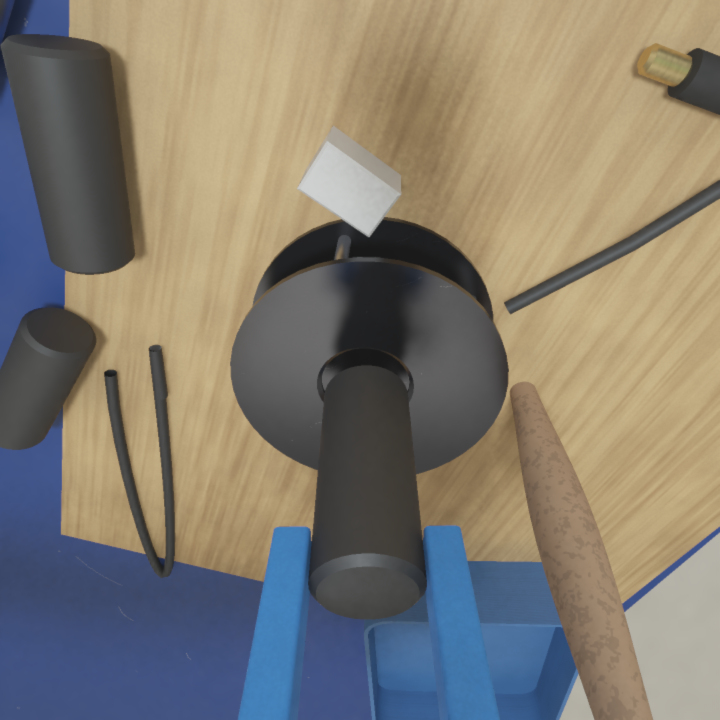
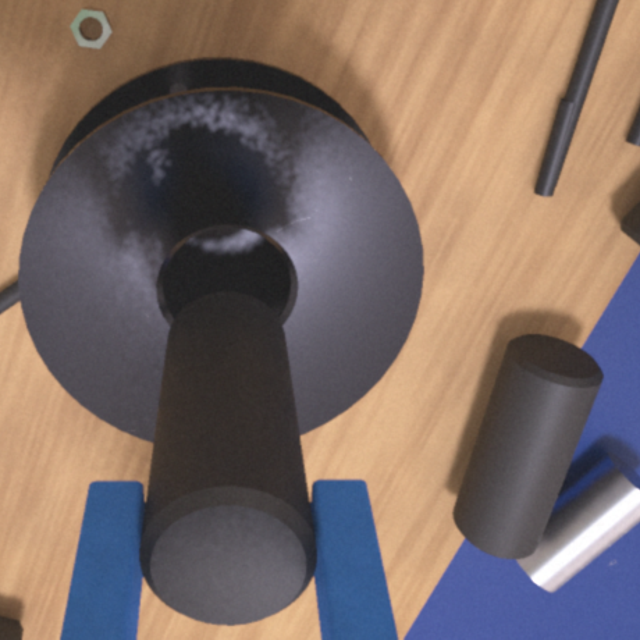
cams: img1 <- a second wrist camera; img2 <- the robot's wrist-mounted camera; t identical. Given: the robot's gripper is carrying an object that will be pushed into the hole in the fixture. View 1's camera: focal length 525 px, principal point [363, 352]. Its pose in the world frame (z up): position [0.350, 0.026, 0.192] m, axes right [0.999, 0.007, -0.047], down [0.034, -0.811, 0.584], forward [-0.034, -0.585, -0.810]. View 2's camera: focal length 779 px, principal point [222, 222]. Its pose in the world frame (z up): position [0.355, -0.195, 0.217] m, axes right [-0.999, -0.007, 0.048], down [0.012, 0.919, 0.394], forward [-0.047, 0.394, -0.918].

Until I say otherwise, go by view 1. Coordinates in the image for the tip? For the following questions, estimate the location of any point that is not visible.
[366, 394]
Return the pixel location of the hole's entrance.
[365, 387]
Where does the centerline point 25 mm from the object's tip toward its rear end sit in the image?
[366, 447]
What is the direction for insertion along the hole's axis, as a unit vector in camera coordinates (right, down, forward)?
[0.05, -0.58, 0.81]
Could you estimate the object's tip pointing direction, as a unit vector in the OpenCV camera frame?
[0.00, -0.61, 0.79]
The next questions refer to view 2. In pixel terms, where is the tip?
[226, 340]
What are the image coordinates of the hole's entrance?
[227, 289]
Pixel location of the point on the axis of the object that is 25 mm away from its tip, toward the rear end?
[227, 399]
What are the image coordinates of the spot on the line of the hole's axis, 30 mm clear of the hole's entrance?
[234, 353]
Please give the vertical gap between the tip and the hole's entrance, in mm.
12.7
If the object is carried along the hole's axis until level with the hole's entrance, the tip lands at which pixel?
[224, 314]
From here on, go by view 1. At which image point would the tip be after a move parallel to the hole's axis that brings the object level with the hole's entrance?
[367, 371]
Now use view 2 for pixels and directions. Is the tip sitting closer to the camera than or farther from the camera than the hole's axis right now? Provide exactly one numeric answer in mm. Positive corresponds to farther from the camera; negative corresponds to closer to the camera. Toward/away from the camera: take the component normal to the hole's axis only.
7.2
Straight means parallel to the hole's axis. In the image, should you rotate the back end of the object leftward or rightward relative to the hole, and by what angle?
Rightward, 2.6°
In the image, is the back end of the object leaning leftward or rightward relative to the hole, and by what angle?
Leftward, 2.6°
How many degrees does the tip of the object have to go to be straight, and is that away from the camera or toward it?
2.1°, toward the camera
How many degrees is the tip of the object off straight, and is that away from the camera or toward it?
2.1°, away from the camera
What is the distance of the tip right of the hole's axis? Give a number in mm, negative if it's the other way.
-1.6
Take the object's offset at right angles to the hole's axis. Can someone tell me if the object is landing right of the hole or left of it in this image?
It's landing left of it.
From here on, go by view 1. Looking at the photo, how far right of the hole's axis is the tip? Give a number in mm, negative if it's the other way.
0.5
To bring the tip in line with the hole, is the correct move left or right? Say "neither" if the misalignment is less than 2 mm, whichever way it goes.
neither
